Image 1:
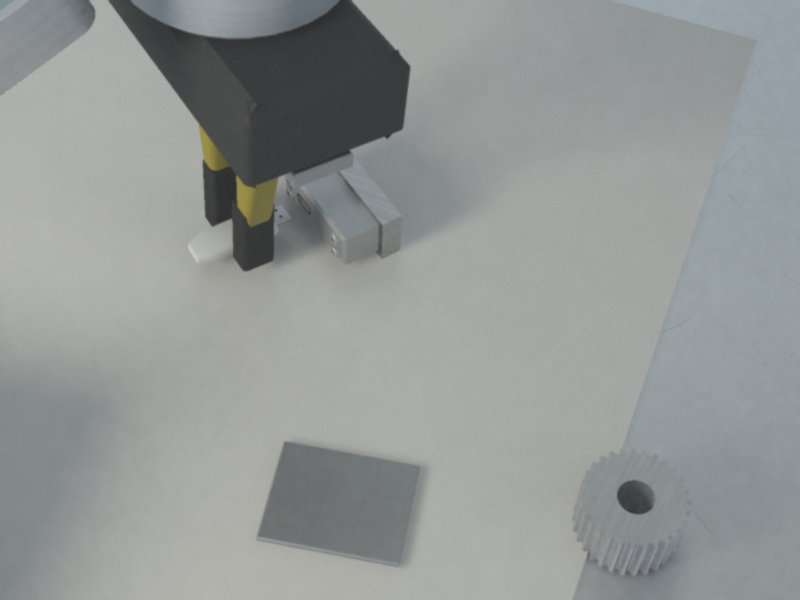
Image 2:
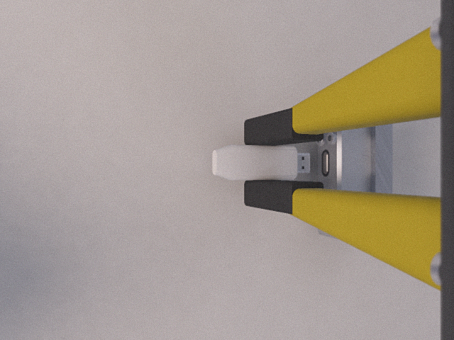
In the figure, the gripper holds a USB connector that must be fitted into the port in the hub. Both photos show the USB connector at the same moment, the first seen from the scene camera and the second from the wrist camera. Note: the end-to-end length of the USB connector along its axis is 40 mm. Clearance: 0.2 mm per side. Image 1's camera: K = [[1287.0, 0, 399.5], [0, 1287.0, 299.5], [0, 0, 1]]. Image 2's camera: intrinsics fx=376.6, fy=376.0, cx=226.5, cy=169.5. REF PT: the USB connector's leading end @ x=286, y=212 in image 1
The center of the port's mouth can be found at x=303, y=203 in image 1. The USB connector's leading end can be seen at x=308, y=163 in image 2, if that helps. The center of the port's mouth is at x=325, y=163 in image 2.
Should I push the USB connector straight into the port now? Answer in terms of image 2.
Yes. It's lined up and straight, so guide it straight in.
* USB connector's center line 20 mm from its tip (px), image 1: x=239, y=232
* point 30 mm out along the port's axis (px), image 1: x=234, y=234
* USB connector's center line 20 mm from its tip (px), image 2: x=263, y=162
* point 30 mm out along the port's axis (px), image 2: x=258, y=162
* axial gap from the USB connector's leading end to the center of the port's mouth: 7.9 mm
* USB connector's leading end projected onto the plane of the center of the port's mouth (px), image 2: x=325, y=163
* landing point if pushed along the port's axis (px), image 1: x=304, y=204
